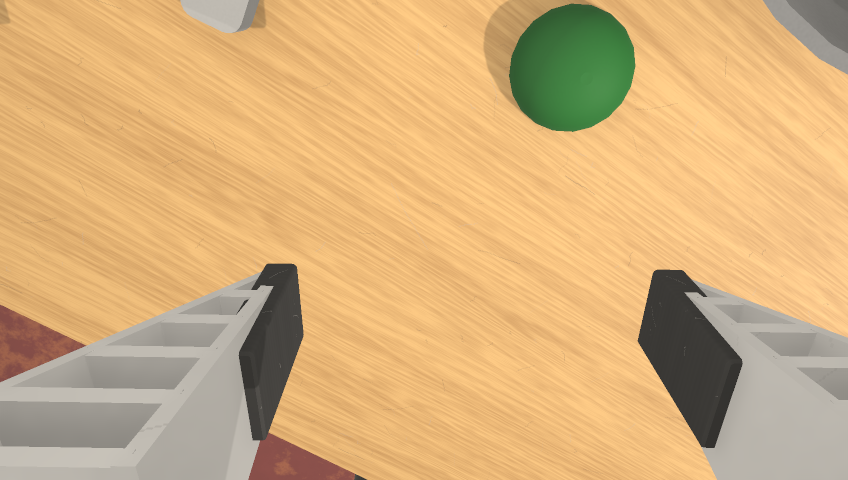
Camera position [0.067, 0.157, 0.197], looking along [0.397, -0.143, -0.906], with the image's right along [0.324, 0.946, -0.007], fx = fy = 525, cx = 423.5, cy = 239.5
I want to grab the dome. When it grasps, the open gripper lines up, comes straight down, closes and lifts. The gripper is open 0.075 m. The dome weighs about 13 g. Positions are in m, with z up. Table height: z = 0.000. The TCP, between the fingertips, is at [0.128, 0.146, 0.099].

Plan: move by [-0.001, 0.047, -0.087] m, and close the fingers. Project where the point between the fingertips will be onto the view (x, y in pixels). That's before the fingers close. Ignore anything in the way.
[580, 134]

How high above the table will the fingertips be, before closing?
0.013 m

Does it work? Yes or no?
No

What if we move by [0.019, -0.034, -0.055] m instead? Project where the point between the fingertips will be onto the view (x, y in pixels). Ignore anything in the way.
[379, 289]

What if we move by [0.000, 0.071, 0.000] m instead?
[816, 205]

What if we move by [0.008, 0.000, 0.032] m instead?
[500, 441]

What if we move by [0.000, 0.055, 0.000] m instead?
[733, 229]

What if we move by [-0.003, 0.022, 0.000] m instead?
[568, 264]

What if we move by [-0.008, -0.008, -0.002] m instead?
[427, 281]

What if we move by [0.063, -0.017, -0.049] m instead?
[466, 386]

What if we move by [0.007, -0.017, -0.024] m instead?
[412, 294]
